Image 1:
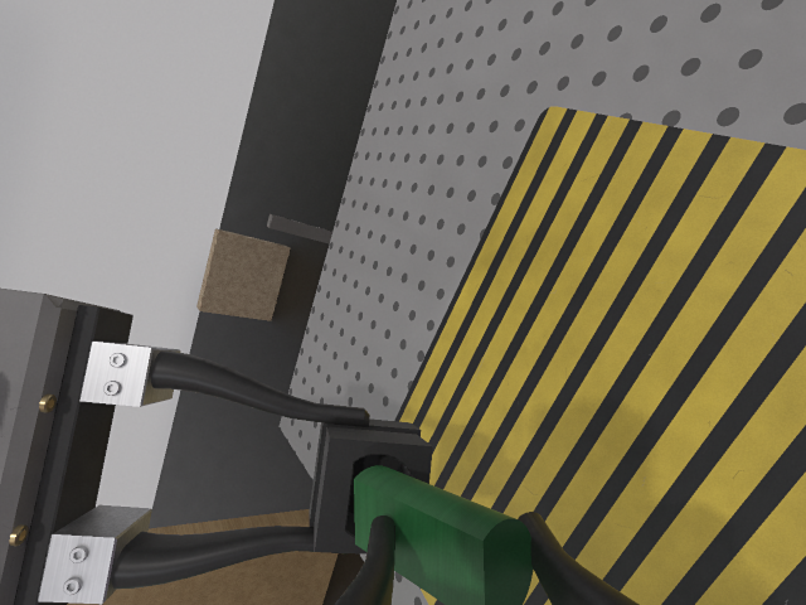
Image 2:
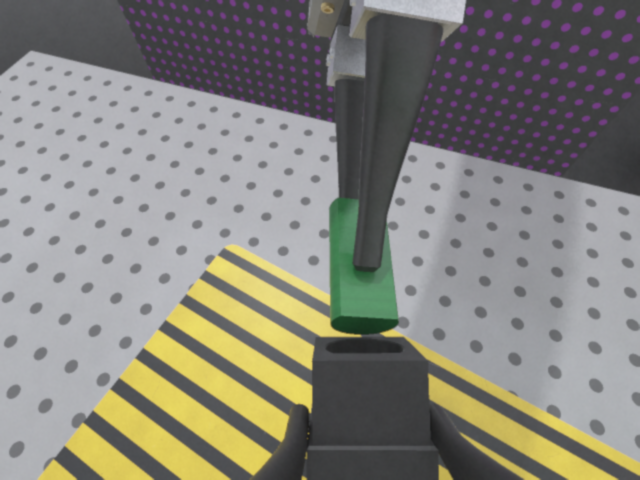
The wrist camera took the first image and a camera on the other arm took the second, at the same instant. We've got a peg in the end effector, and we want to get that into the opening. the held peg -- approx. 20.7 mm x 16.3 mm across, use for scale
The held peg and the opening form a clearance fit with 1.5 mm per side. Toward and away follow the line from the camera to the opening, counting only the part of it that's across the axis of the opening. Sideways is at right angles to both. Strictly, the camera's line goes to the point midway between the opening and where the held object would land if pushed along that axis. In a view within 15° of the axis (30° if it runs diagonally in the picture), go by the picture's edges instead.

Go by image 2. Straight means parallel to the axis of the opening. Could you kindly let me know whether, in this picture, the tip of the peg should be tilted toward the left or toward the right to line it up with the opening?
The tip should be tilted toward the left.

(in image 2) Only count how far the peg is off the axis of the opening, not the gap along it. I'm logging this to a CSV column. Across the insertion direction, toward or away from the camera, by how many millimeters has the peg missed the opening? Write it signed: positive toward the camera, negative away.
1.9

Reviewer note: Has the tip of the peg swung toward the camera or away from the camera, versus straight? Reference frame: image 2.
The tip has swung 29.0° toward the camera.

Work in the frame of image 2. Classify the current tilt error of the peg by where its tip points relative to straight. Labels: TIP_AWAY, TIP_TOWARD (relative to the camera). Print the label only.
TIP_TOWARD
